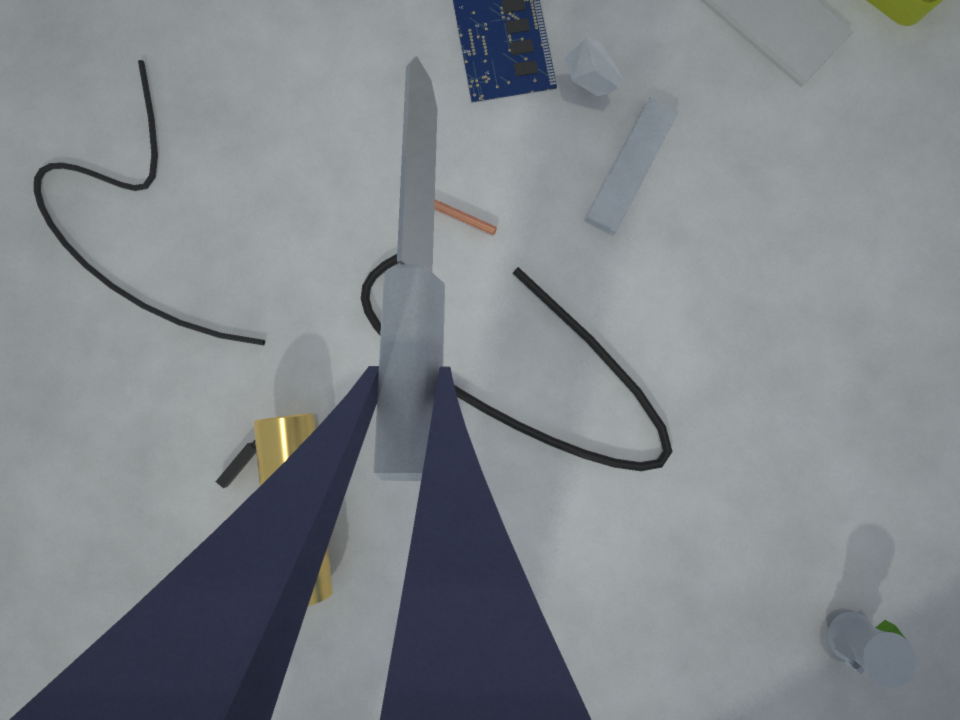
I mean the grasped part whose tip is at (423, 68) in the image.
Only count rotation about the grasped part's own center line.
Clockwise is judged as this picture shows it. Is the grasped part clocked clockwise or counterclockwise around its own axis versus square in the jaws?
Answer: Counterclockwise
